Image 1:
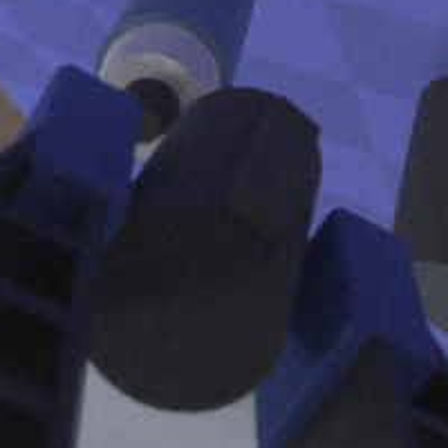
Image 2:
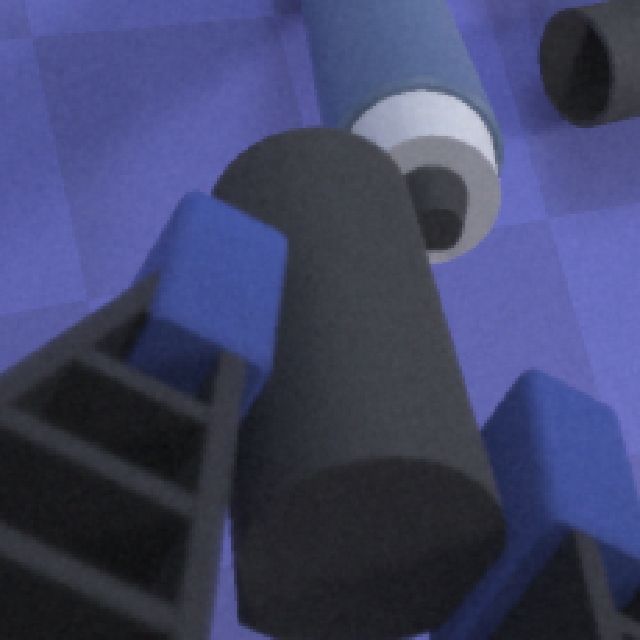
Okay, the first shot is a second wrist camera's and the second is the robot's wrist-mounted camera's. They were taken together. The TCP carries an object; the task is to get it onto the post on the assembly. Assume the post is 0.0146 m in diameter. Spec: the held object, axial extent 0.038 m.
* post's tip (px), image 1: (140, 126)
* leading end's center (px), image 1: (242, 163)
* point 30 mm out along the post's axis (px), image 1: (81, 263)
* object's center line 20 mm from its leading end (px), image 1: (213, 228)
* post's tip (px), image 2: (438, 230)
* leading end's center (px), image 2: (309, 211)
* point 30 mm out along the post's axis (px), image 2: (500, 438)
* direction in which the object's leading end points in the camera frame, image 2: [-0.13, -0.52, 0.84]
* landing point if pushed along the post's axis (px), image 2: (308, 204)
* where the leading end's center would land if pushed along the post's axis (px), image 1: (243, 158)
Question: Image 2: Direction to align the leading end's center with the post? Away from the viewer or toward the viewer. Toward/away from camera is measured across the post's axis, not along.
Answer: away
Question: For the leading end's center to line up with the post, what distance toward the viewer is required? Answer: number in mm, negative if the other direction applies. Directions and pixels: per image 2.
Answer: -5.3
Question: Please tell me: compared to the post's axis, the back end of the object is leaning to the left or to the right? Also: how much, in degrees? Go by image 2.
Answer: 1° right
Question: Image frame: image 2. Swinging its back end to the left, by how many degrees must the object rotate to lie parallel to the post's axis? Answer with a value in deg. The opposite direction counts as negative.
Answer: 1
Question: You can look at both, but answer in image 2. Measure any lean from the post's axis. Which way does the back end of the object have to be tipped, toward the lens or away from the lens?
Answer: Toward the lens
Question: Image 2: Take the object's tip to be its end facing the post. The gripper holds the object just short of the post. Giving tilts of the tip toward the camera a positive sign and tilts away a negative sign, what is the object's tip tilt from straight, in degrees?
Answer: +8°
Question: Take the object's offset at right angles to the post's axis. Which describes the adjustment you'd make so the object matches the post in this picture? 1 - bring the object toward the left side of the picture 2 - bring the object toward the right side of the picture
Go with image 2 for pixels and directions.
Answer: 2
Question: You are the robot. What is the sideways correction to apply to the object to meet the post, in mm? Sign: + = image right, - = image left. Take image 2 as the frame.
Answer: +10.5 mm
